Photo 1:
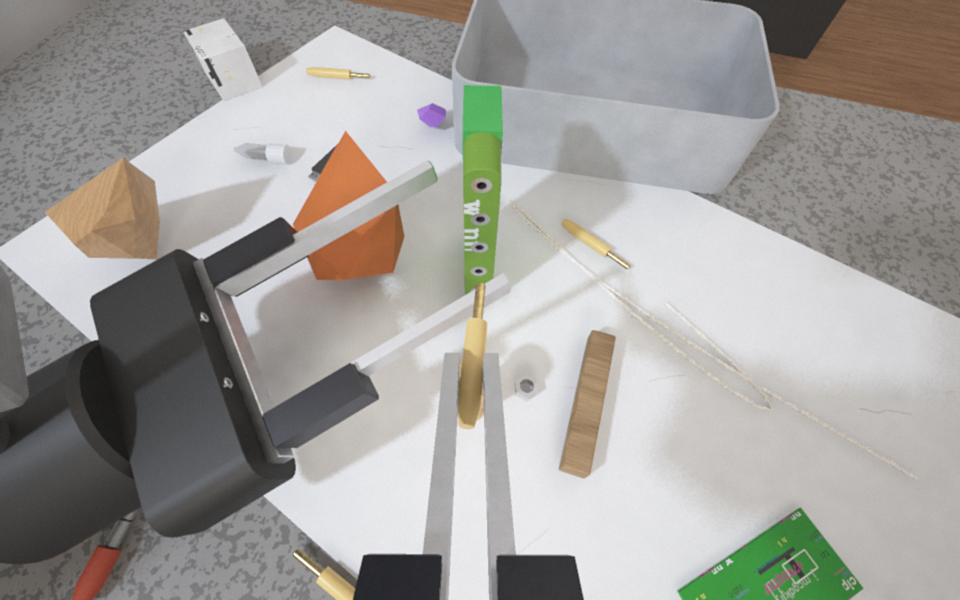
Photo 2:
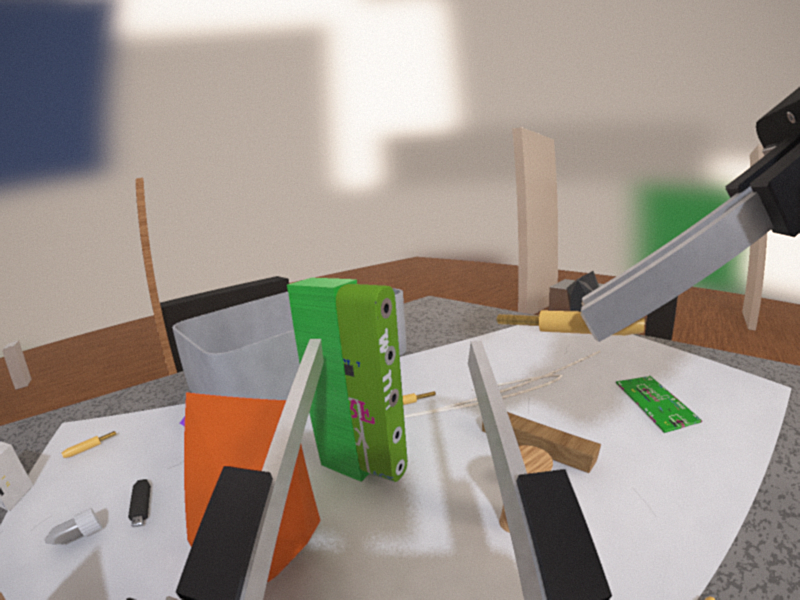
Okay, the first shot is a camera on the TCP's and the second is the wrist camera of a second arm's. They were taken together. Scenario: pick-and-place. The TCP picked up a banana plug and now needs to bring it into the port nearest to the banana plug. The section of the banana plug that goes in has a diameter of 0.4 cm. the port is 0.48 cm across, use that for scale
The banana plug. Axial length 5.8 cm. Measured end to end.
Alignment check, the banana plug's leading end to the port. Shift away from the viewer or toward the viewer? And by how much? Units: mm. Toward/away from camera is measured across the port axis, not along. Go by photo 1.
0.2 mm toward
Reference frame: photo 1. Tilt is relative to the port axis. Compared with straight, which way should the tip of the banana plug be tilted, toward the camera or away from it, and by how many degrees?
Toward the camera, 4°
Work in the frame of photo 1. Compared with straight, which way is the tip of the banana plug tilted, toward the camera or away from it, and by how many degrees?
Away from the camera, 4°
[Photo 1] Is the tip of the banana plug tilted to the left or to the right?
The tip is tilted to the right.
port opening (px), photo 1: (481, 185)
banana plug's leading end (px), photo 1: (480, 284)
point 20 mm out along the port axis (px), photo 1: (481, 220)
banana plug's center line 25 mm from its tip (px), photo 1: (475, 339)
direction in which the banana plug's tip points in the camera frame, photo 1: [0.09, -0.83, 0.55]
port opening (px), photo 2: (386, 308)
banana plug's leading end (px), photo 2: (497, 319)
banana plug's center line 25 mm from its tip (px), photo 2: (558, 321)
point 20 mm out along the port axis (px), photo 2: (425, 311)
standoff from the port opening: 52.5 mm
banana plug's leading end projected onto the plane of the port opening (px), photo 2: (386, 308)
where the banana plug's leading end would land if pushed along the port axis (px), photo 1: (481, 185)
